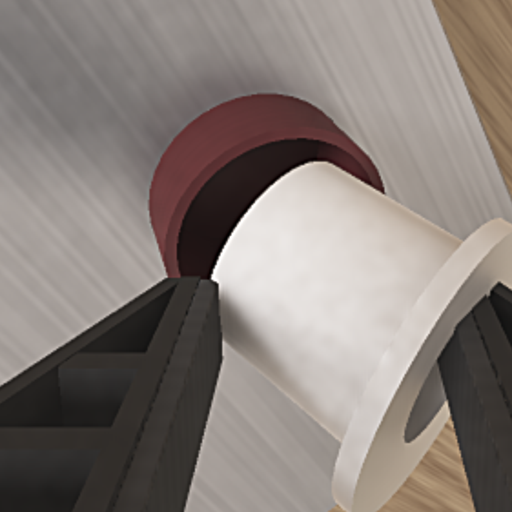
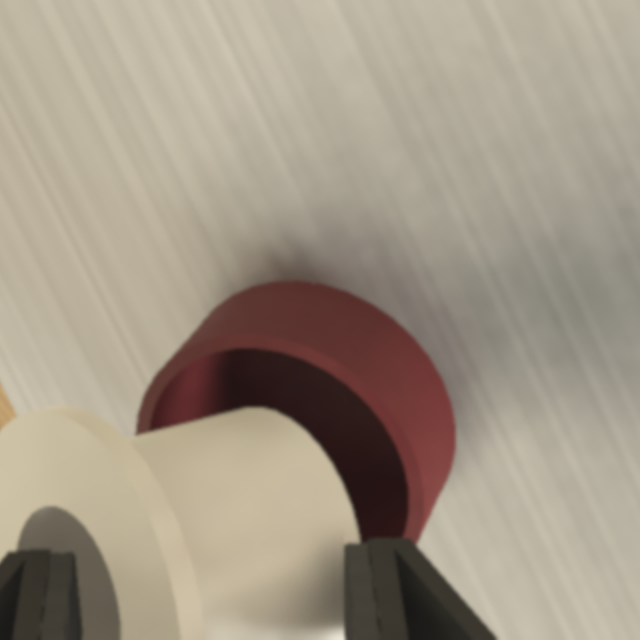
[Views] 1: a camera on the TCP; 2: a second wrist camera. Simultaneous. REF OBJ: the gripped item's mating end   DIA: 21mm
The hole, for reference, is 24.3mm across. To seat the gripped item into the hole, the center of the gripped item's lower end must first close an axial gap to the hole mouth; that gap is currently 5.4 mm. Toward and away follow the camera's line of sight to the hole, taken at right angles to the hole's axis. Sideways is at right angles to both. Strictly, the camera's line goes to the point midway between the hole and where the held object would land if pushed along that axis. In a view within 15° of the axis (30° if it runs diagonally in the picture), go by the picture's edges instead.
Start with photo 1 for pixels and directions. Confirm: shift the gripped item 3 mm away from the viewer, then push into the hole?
No. Swing the gripped item's tail end 20° to the left and 22° toward the viewer, pivoting on its leading end. Then make that move, and push it straight in.
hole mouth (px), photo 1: (282, 234)
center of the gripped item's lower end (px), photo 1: (282, 250)
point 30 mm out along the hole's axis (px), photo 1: (414, 446)
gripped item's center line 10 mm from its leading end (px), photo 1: (356, 303)
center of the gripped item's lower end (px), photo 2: (273, 534)
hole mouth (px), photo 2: (274, 474)
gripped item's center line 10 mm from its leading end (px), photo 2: (178, 566)
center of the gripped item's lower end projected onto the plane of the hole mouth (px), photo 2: (295, 498)
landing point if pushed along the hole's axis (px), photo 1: (266, 223)

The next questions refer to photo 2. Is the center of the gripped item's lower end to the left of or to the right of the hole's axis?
right

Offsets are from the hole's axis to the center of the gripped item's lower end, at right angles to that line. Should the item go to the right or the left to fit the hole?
It should go to the left.
